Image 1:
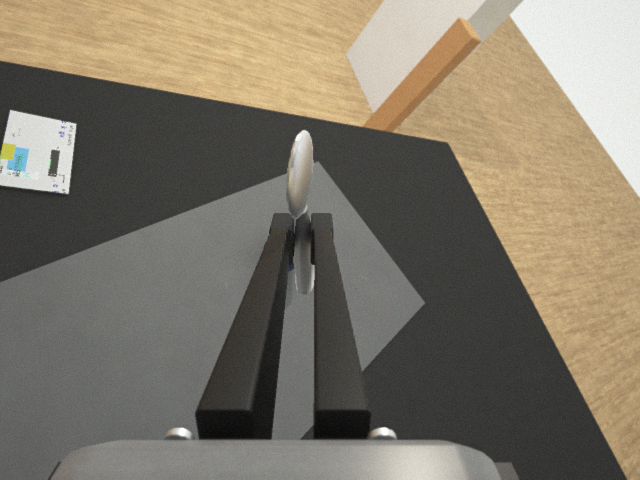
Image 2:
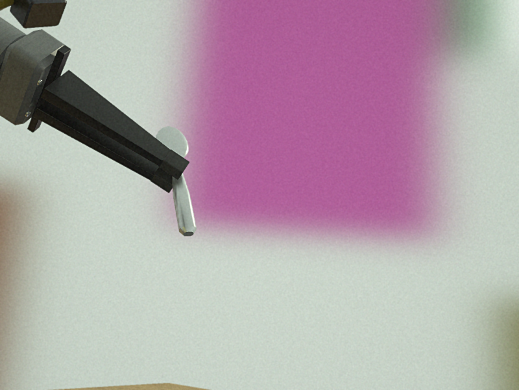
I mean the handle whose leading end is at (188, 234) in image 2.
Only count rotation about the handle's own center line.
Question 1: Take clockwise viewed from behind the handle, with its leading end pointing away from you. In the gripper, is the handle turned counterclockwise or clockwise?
clockwise

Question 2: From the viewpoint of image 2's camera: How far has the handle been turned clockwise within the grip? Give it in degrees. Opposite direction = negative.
-17

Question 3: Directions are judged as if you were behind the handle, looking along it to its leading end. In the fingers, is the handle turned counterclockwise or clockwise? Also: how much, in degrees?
clockwise, 17°
